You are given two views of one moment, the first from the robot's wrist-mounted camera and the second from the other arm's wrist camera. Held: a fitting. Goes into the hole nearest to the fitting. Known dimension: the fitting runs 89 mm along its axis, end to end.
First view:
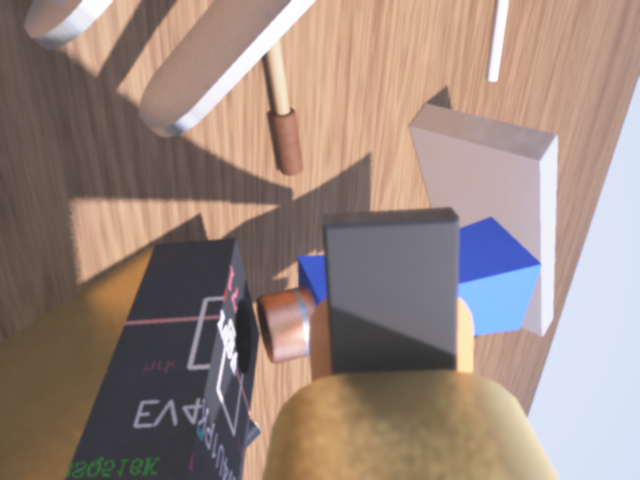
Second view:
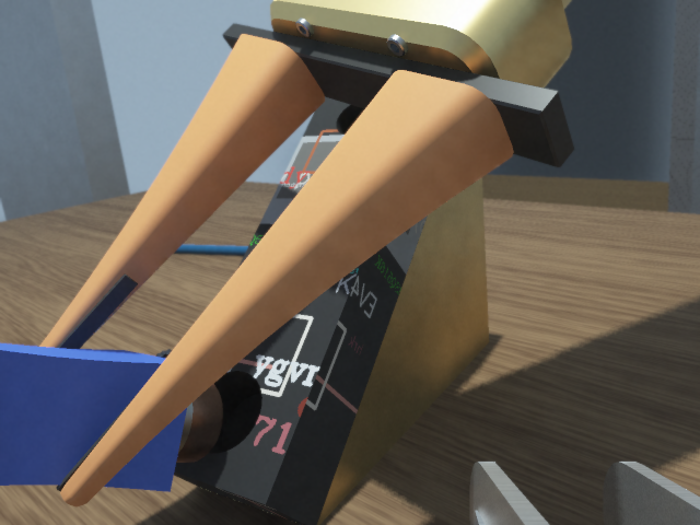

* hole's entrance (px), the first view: (243, 336)
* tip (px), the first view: (264, 330)
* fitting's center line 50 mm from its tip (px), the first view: (408, 295)
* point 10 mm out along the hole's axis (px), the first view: (276, 334)
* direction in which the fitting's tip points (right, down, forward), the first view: [-0.94, 0.19, -0.27]
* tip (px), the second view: (195, 418)
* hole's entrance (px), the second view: (225, 410)
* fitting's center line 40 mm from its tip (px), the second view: (46, 410)
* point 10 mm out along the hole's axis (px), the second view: (202, 396)
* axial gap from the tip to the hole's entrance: 5 mm
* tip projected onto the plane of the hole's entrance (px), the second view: (208, 425)
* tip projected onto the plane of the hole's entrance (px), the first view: (247, 331)

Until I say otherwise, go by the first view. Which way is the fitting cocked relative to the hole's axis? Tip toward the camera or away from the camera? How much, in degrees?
toward, 18°

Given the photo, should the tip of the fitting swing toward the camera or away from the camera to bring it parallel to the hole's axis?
away

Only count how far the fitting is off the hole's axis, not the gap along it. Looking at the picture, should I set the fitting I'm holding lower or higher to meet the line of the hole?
lower

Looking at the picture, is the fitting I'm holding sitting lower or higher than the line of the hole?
higher

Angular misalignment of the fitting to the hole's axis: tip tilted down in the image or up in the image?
down

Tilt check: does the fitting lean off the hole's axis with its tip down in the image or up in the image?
down

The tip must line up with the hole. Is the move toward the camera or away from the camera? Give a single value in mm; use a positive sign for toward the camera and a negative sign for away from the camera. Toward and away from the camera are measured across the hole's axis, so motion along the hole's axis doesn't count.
6

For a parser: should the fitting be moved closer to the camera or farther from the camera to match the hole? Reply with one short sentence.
It should be moved closer to the camera.

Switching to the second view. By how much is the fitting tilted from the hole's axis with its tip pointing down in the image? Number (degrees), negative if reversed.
-21

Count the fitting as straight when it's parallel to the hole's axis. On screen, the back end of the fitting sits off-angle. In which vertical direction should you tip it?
Up

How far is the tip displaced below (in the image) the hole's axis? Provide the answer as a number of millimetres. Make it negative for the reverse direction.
5

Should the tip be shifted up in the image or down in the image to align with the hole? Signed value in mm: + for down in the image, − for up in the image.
-5
